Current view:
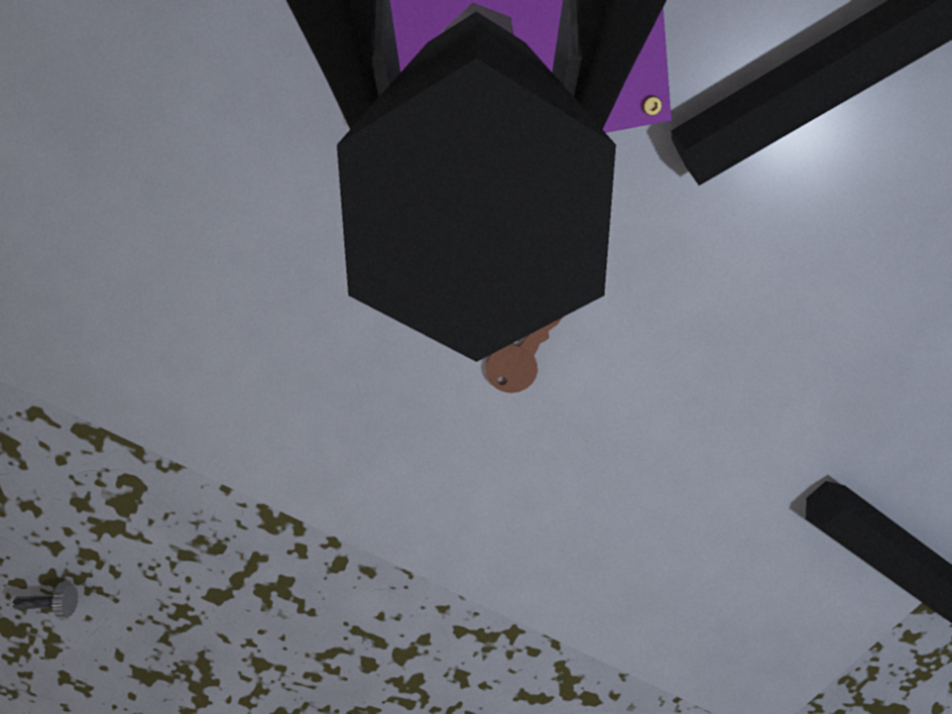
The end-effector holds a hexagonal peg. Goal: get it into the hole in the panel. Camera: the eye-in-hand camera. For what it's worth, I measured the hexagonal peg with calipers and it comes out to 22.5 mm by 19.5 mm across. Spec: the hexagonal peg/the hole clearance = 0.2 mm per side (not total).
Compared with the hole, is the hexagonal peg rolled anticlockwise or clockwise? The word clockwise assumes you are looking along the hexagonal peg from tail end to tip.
Clockwise
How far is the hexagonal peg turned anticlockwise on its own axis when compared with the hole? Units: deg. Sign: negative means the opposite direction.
-10.5
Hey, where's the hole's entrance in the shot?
(480, 45)
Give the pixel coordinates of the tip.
(476, 72)
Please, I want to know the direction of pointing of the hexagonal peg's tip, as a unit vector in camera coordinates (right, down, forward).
[0.00, -0.43, 0.90]
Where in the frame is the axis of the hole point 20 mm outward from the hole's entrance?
(480, 50)
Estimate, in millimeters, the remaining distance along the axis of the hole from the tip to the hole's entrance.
Unclear from nearly end-on: roughly 57 to 82 mm. A look from the side would settle it.
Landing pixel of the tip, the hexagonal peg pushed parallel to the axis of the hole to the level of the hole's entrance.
(476, 47)
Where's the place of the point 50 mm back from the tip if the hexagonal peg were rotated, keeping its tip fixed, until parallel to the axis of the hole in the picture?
(476, 107)
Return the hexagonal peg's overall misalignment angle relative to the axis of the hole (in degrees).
0.0 degrees
